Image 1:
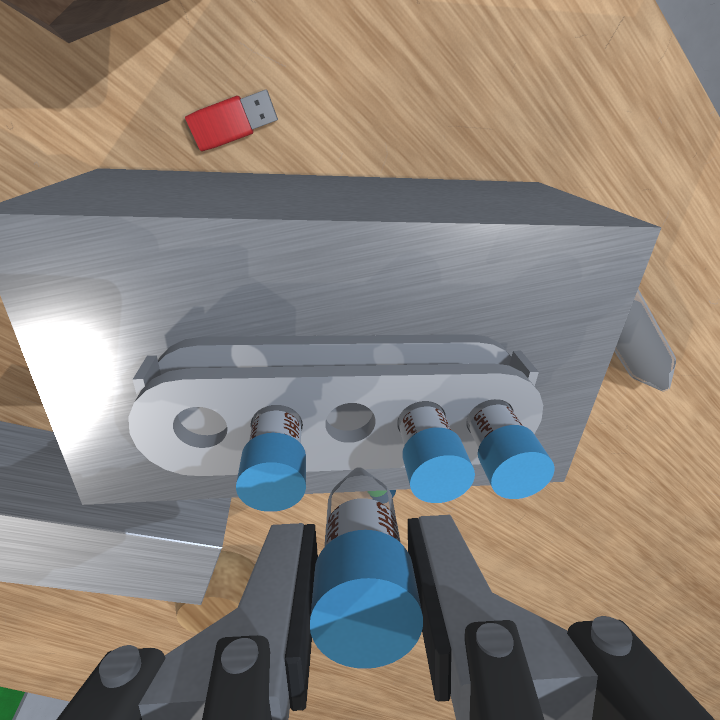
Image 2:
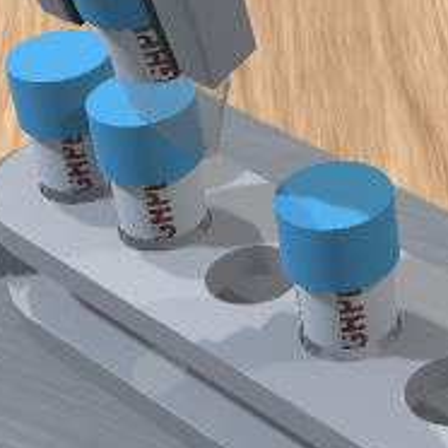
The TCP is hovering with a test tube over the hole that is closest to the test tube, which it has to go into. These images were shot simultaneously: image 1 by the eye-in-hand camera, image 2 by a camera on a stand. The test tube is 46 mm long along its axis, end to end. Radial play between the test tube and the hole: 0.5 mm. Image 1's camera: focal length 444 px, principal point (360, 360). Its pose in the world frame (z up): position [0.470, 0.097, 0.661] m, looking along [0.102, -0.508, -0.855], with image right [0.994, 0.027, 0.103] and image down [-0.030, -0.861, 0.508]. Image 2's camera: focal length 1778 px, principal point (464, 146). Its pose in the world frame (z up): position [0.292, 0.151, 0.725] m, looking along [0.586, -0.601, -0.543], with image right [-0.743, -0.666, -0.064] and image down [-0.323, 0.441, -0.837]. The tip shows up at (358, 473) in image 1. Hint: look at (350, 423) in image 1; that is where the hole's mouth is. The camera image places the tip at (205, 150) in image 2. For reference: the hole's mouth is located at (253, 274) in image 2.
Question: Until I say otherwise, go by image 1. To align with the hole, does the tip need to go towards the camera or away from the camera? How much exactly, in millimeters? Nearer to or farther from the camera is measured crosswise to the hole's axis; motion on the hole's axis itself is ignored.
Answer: Away, 5.4 mm
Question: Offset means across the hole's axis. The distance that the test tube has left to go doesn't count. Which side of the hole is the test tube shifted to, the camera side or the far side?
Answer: The camera side, 5.4 mm.
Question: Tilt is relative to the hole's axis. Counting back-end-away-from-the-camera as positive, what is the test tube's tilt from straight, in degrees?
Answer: -15 degrees
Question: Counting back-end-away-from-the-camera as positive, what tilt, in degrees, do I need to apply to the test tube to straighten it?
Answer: 15 degrees
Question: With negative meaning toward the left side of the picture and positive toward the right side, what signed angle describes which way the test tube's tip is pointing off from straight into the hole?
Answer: +3°
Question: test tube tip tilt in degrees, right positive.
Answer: 3
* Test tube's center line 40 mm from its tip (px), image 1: (365, 596)
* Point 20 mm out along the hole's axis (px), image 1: (356, 468)
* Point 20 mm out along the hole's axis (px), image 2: (237, 173)
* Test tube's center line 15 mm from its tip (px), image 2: (177, 81)
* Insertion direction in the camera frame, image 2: [0.06, 0.84, 0.54]
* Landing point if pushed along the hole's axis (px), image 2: (230, 291)
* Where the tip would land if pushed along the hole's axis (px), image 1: (349, 409)
